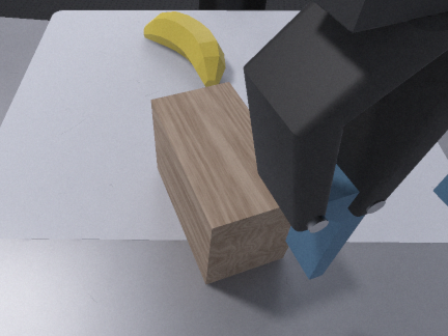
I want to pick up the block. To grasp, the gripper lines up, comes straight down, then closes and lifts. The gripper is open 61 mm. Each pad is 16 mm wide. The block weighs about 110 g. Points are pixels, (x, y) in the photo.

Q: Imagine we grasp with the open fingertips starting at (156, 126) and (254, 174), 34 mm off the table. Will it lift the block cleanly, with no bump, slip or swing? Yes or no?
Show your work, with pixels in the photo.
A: Way in: a finger hits the block at (252, 158).
Answer: No
